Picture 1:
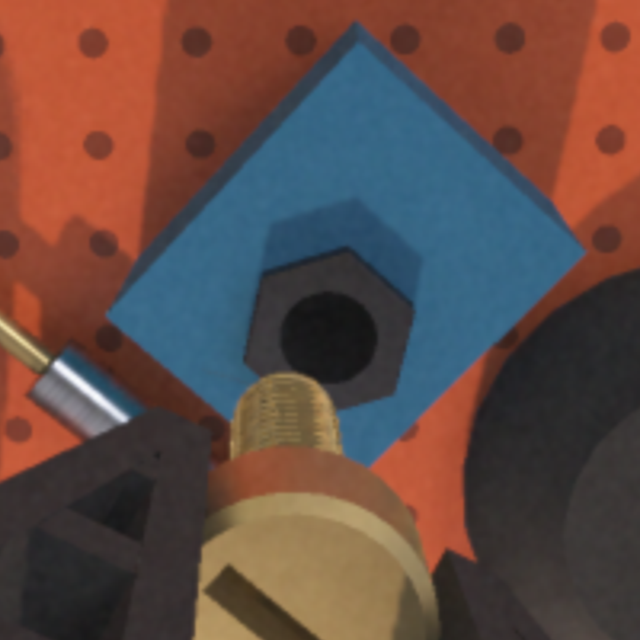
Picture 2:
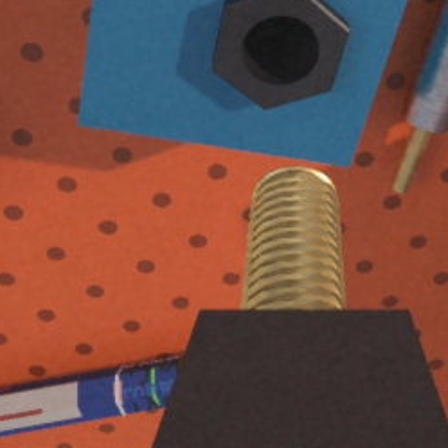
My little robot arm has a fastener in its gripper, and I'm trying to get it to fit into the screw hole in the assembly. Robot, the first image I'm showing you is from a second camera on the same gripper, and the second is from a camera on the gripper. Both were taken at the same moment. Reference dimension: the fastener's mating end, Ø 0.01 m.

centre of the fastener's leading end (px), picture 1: x=285, y=421
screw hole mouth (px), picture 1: x=328, y=338
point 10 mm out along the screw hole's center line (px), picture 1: x=327, y=370
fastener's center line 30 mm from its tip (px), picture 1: x=289, y=567
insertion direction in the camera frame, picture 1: [0.02, -0.23, 0.97]
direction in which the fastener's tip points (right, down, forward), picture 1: [-0.04, -0.17, 0.98]
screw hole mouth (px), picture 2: x=280, y=51
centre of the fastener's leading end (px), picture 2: x=295, y=198
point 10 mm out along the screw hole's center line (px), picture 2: x=284, y=86
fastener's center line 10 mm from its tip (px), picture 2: x=294, y=260
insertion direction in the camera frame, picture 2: [-0.08, -0.49, 0.87]
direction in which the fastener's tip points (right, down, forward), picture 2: [0.00, -0.48, 0.88]
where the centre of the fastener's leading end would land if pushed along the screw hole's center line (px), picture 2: x=281, y=76
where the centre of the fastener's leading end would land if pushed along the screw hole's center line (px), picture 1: x=295, y=322
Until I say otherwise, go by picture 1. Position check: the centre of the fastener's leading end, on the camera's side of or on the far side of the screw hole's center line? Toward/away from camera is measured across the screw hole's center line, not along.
camera's side
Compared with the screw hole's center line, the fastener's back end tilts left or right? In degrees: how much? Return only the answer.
right, 3 degrees
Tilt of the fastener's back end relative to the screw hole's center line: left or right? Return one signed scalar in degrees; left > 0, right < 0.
-3
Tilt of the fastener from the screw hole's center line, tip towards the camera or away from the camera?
away
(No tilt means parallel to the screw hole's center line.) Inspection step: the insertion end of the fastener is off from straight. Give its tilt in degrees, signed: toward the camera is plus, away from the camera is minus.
-4°
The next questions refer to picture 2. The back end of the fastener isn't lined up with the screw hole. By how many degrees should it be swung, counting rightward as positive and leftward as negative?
+5°
